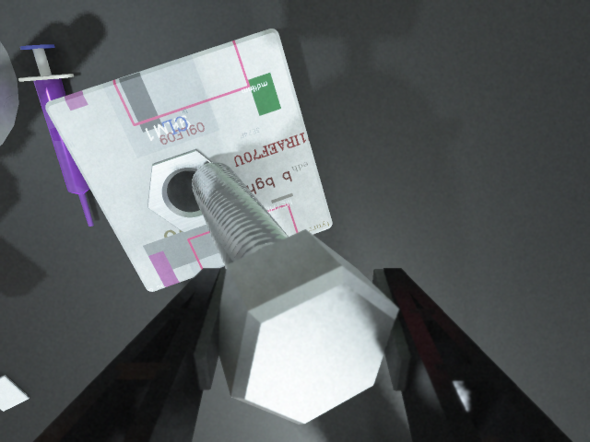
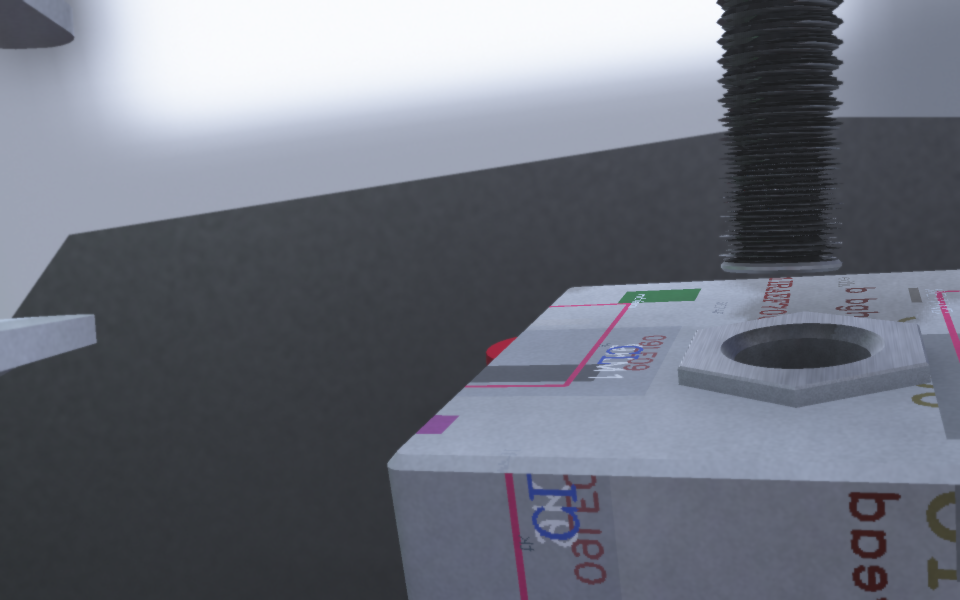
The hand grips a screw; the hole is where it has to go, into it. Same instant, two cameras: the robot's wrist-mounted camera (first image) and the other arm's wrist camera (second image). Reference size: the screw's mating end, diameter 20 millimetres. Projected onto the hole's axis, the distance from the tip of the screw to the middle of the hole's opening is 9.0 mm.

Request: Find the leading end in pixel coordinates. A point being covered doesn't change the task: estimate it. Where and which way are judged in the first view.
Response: (214, 183)

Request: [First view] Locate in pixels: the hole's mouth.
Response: (189, 193)

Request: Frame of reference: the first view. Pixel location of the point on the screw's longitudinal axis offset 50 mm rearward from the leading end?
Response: (240, 226)

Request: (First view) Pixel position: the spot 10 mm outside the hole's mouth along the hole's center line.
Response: (188, 200)

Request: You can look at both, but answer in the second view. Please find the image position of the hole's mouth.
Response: (800, 344)

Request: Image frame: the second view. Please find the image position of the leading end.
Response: (780, 269)

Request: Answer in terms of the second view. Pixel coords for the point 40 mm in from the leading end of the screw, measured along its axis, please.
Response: (778, 24)

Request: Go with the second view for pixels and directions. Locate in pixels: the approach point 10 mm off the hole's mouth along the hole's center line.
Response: (797, 281)

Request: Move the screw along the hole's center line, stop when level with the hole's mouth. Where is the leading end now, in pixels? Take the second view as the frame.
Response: (783, 322)

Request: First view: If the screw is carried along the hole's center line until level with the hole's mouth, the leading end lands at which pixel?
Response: (214, 177)

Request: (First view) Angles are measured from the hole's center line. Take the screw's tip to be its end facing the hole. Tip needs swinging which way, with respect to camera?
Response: Toward the camera.

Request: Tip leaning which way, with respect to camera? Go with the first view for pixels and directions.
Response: Away from the camera.

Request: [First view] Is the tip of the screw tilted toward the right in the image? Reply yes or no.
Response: no

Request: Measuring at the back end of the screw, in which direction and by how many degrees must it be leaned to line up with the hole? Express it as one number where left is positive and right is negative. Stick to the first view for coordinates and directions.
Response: +9°

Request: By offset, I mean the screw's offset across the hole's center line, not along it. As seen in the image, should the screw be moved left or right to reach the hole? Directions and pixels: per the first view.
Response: Left

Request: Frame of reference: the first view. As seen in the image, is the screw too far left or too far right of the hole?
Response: Too far right

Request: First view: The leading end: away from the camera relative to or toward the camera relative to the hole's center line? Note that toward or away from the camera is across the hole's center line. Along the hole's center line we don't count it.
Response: toward

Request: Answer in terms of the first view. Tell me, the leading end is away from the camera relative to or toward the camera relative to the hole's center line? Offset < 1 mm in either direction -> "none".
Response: toward

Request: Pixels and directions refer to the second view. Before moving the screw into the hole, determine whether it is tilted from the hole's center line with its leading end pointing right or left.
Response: left

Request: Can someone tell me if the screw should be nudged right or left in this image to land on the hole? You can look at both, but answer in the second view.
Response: It should be nudged right.

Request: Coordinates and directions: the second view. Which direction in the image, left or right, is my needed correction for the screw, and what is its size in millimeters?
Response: Right, 2.4 mm
